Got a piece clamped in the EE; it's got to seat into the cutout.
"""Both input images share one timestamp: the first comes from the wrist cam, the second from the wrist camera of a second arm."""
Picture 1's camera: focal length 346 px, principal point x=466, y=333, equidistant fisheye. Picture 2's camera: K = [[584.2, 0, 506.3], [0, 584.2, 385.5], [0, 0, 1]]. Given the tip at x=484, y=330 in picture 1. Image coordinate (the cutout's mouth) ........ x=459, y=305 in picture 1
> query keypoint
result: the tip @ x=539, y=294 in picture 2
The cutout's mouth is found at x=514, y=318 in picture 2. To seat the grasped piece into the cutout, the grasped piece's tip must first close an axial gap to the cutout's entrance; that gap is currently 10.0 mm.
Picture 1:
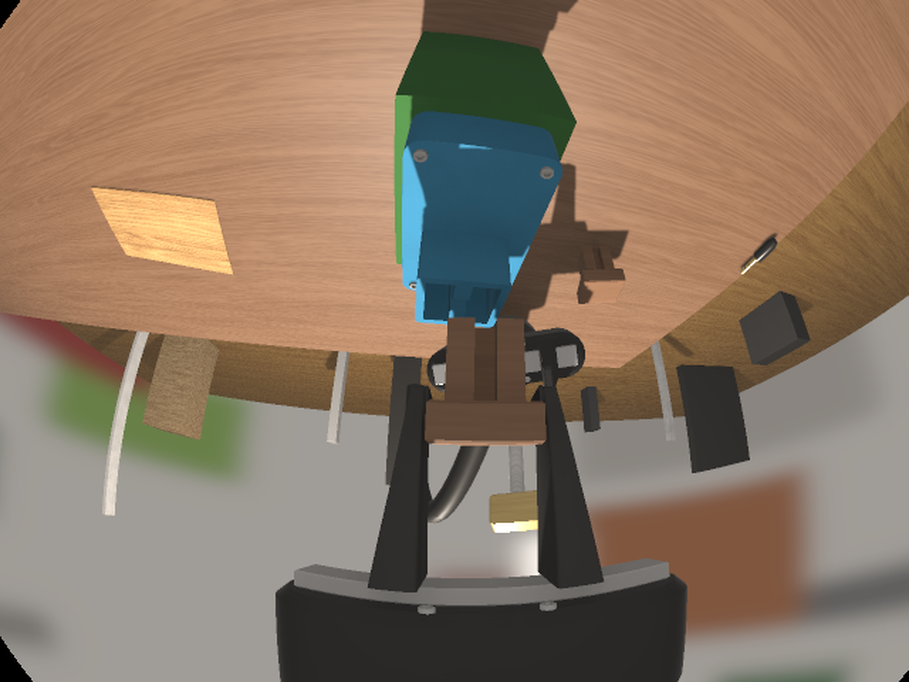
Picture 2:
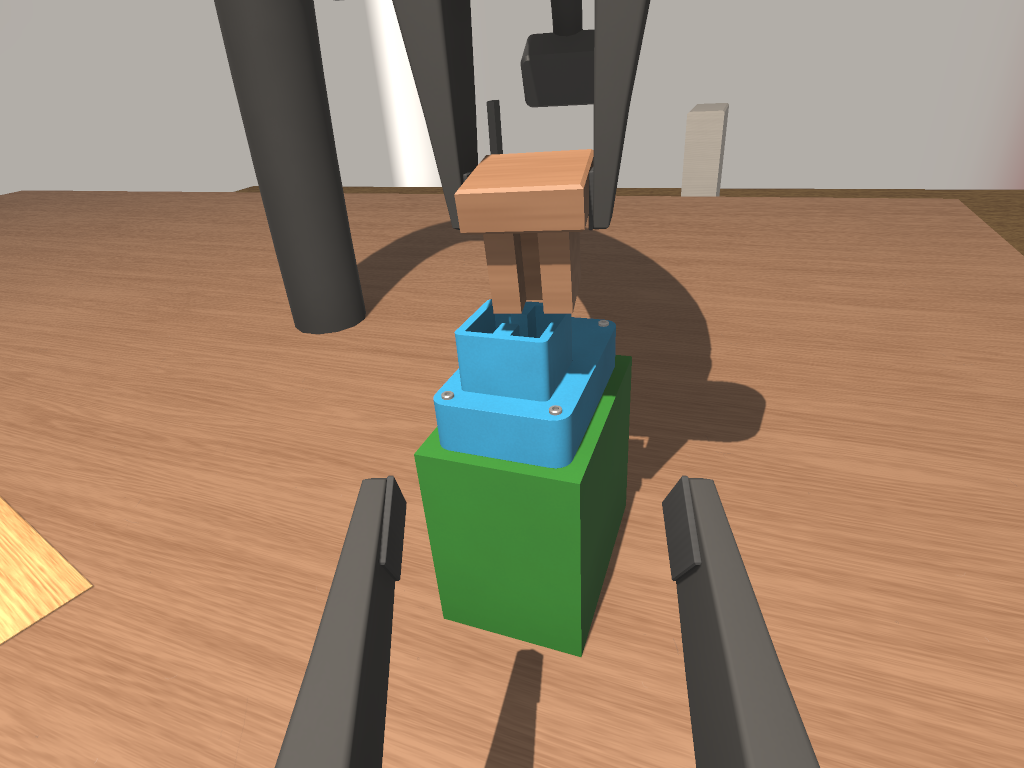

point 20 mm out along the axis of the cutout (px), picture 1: x=458, y=353
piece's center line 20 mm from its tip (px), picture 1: x=483, y=382
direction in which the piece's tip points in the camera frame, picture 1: [0.02, -0.94, 0.33]
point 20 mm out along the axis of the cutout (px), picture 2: x=511, y=264
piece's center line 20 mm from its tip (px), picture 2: x=534, y=239
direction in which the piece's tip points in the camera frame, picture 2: [0.11, 0.81, 0.58]
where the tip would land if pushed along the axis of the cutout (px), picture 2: x=540, y=321
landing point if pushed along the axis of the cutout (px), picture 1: x=483, y=307
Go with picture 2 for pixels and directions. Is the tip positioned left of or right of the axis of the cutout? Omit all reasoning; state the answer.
right
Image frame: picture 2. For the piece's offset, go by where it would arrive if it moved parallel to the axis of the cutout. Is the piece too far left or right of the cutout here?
right
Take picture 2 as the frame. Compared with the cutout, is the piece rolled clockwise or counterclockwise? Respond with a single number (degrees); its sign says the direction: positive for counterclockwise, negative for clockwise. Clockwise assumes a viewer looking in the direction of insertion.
8
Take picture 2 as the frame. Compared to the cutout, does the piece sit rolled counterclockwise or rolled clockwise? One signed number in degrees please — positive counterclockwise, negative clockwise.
8
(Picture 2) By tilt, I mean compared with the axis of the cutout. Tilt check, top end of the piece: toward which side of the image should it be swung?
Right
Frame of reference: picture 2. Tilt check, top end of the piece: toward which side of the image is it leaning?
Left
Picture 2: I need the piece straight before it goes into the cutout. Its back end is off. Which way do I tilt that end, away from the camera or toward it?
Away from the camera.
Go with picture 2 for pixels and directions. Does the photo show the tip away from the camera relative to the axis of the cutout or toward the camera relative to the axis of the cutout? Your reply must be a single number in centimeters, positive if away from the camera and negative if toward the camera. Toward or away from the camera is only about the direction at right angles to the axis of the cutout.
-0.4
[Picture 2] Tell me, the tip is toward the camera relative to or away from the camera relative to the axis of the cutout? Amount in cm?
toward, 0.4 cm
